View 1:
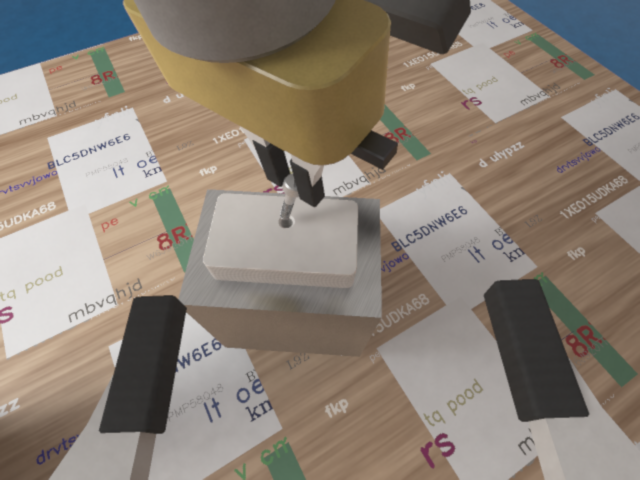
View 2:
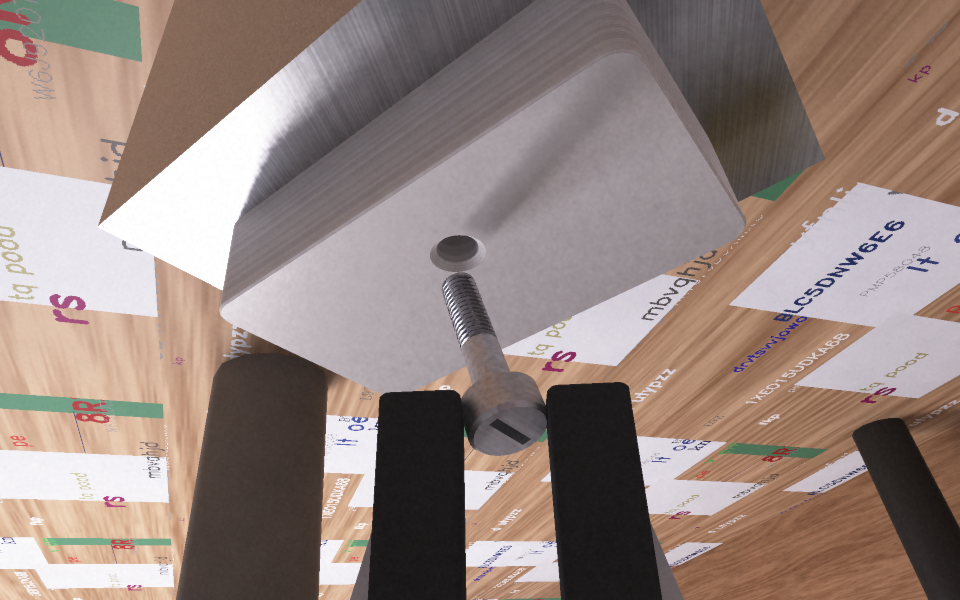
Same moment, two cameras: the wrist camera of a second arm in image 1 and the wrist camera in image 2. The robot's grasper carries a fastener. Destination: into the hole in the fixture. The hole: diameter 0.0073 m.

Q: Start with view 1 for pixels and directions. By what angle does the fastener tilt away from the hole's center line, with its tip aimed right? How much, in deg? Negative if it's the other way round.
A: -15
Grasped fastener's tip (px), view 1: [284, 215]
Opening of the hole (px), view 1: [286, 221]
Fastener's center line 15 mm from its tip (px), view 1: [289, 200]
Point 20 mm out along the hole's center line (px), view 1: [283, 202]
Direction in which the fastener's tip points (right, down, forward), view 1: [-0.26, 0.50, 0.83]
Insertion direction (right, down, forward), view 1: [0.00, 0.47, 0.88]
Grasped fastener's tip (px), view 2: [458, 285]
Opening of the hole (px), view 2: [458, 254]
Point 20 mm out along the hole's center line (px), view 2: [467, 352]
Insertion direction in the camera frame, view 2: [-0.09, -0.80, 0.59]
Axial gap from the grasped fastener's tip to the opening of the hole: 6.6 mm
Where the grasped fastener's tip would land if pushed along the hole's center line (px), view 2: [455, 255]
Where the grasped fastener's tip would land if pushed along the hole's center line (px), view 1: [285, 221]
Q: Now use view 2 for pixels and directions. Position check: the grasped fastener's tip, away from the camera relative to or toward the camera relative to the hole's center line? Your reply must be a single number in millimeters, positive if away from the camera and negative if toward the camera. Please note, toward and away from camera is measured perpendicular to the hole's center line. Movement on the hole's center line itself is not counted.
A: 0.2
